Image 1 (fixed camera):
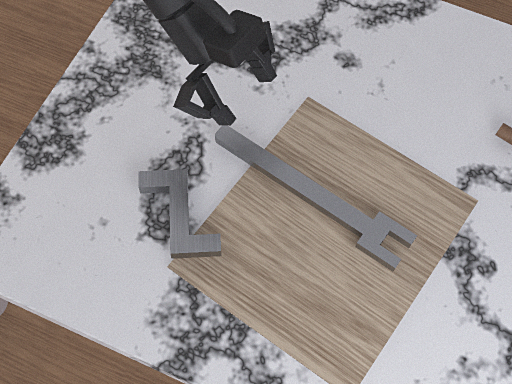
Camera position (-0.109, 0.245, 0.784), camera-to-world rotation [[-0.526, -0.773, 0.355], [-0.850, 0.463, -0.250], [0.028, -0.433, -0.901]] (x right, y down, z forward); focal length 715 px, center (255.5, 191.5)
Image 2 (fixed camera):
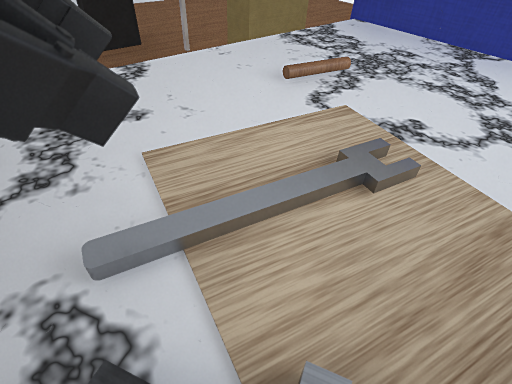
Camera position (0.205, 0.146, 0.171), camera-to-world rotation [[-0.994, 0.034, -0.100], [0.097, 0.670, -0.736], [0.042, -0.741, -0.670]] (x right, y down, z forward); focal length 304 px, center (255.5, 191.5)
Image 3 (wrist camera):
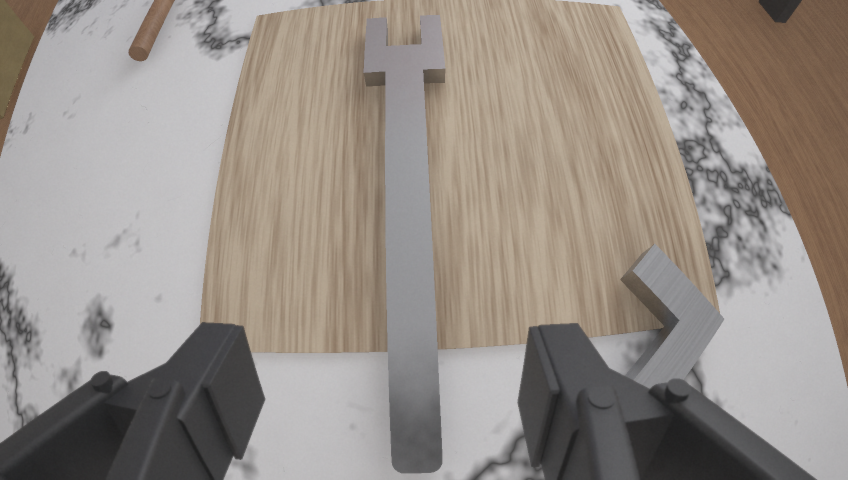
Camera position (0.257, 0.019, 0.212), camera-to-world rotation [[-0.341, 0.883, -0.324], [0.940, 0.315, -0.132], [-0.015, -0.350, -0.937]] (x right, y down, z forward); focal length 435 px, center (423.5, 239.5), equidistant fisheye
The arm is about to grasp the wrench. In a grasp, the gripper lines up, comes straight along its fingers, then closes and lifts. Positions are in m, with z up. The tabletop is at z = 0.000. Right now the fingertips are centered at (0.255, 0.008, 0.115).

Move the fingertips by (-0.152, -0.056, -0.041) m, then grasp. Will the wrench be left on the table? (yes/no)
yes

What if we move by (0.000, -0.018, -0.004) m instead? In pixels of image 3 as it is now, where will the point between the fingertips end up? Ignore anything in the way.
(316, 342)

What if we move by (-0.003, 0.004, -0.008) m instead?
(409, 365)

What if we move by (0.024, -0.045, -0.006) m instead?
(192, 385)

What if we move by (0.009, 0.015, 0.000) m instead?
(434, 431)

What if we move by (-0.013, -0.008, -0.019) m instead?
(380, 317)

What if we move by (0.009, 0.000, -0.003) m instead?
(372, 404)

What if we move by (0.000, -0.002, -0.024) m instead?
(388, 372)
